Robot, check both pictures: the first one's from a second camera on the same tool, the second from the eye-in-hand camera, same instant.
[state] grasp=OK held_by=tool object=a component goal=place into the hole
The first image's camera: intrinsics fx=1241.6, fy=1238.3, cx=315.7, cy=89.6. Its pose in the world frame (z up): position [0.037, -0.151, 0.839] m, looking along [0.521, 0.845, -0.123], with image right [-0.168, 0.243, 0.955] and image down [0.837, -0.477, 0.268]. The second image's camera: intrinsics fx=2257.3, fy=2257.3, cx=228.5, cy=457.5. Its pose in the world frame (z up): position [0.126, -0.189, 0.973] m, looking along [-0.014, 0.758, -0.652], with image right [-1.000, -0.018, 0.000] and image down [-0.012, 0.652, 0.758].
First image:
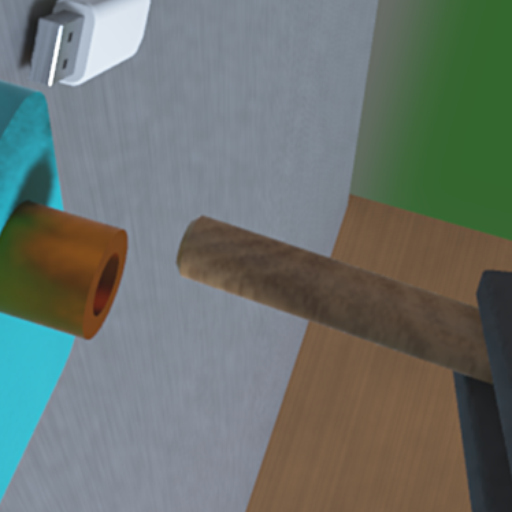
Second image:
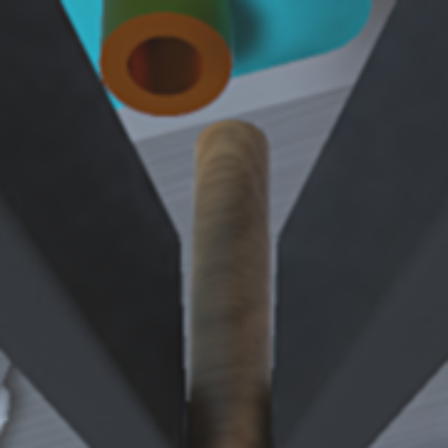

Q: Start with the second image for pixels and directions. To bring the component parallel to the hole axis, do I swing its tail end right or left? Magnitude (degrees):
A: 0°

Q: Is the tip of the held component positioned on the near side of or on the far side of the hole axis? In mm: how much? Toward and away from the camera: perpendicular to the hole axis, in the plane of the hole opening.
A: 3.0 mm to the far side

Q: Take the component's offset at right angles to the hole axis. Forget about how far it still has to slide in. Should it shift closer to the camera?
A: Yes
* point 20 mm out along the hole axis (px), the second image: (161, 211)

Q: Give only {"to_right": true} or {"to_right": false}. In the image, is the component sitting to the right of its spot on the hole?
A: {"to_right": true}

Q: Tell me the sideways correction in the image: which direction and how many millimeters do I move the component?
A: Left, 6.4 mm
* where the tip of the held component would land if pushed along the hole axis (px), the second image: (232, 91)

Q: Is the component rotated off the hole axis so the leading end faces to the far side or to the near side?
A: far side
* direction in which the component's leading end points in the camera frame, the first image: [-0.94, -0.30, 0.16]
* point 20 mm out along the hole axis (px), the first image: (278, 337)
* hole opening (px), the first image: (106, 284)
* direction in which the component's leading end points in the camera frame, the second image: [0.01, -0.73, 0.69]
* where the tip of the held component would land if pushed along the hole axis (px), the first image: (121, 224)
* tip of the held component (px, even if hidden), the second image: (232, 143)
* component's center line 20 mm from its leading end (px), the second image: (230, 288)
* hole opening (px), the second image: (165, 66)
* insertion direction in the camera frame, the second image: [0.00, -0.76, 0.65]
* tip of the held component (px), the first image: (186, 243)
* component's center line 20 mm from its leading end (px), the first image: (359, 302)
